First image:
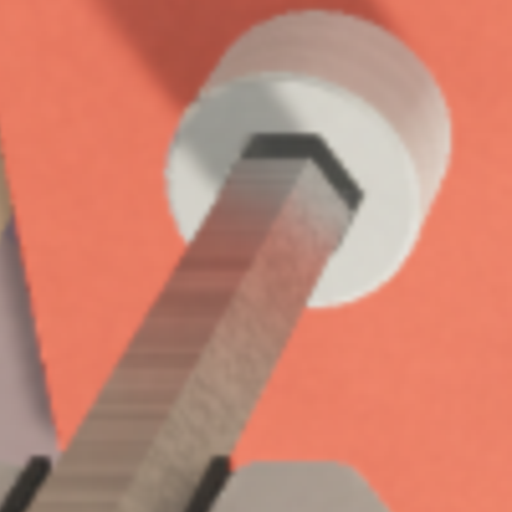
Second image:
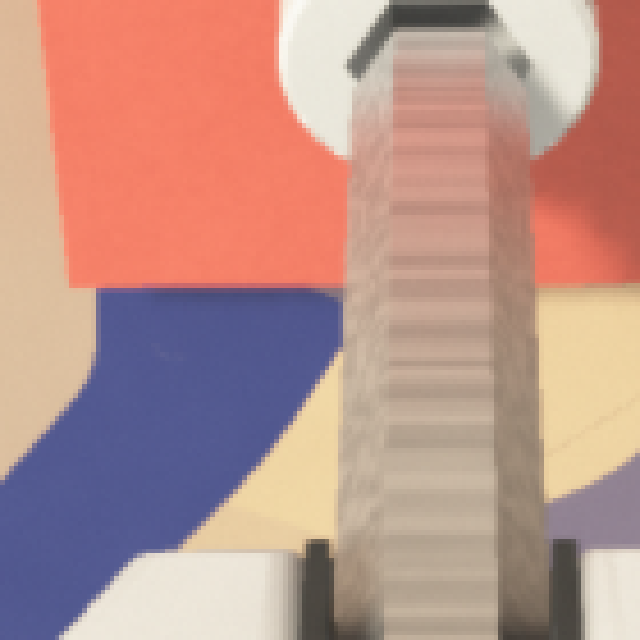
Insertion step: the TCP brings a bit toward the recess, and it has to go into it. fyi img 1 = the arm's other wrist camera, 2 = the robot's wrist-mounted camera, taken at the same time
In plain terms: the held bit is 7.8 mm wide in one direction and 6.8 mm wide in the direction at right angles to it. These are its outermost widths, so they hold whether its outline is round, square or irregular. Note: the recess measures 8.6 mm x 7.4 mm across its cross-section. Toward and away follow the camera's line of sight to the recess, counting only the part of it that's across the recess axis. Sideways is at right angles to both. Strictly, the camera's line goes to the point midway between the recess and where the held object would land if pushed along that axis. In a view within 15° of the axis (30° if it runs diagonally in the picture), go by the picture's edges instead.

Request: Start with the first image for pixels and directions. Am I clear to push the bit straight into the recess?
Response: Yes. It's lined up and straight, so slide it straight in.
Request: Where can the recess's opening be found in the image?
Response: [291, 194]
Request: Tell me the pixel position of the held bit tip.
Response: [284, 210]
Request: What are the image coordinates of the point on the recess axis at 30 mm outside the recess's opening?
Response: [152, 442]
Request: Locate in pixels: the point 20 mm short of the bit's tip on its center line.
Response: [197, 370]
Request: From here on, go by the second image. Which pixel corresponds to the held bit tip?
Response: [439, 84]
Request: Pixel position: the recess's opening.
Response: [438, 65]
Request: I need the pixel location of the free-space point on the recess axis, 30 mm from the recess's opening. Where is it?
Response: [442, 562]
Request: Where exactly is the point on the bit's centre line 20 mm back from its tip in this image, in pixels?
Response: [440, 398]
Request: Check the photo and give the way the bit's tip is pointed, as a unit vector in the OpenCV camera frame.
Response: [0.01, -0.60, 0.80]
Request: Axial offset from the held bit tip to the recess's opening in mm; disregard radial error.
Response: 1.7 mm
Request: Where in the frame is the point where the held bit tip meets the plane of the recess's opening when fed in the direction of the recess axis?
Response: [439, 61]
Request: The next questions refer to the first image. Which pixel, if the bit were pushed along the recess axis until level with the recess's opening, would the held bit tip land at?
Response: [291, 198]
